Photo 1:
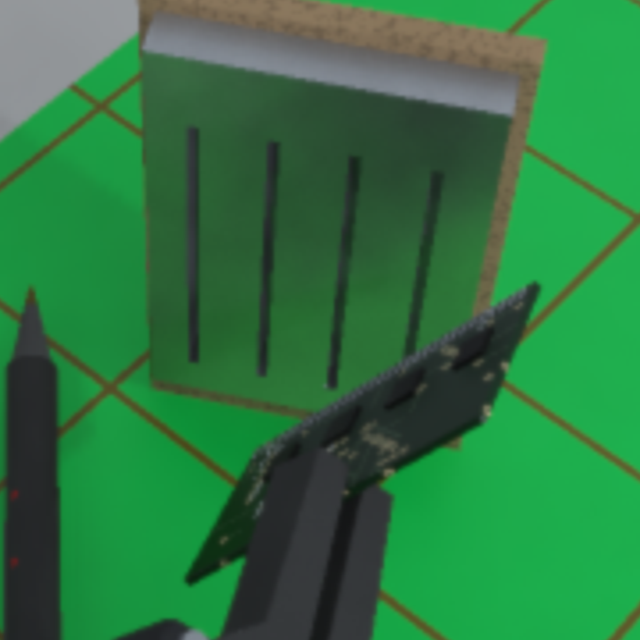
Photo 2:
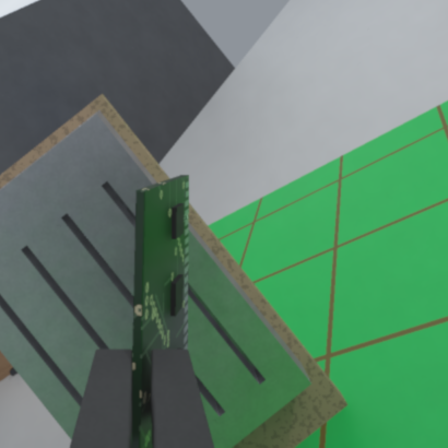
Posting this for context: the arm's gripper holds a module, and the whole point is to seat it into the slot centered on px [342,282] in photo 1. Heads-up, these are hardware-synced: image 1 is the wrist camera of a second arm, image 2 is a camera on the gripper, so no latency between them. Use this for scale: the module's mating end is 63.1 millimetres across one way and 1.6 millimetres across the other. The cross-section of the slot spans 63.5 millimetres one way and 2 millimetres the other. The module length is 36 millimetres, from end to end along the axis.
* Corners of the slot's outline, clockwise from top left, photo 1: [349, 158], [361, 160], [336, 388], [326, 386]
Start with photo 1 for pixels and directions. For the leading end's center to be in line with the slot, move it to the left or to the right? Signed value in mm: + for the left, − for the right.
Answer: 11
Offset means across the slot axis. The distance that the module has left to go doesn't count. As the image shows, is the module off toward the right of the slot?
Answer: Yes
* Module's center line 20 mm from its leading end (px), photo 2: [161, 359]
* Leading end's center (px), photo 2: [184, 322]
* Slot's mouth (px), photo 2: [143, 314]
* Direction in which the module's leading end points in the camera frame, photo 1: [0.35, -0.57, 0.75]
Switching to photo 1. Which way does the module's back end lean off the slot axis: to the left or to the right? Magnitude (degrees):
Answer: 9° left
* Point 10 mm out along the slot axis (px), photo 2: [143, 336]
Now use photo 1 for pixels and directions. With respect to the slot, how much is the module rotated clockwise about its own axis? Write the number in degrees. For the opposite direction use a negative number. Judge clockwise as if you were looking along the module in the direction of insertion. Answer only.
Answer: 39
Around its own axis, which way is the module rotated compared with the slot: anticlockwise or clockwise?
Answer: Clockwise
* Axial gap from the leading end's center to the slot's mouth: 16 mm
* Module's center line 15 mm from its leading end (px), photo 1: [363, 426]
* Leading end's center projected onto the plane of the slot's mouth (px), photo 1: [406, 297]
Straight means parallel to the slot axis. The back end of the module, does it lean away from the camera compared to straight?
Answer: No
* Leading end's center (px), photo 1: [389, 372]
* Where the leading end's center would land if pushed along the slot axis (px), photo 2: [179, 289]
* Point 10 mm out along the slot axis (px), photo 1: [330, 329]
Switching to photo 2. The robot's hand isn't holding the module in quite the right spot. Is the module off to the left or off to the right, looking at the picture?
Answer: It's off to the right.
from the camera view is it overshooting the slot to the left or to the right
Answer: to the right
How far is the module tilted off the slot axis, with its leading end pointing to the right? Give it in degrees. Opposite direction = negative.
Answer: 16
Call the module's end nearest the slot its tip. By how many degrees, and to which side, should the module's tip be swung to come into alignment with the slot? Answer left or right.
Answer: 16 degrees, left
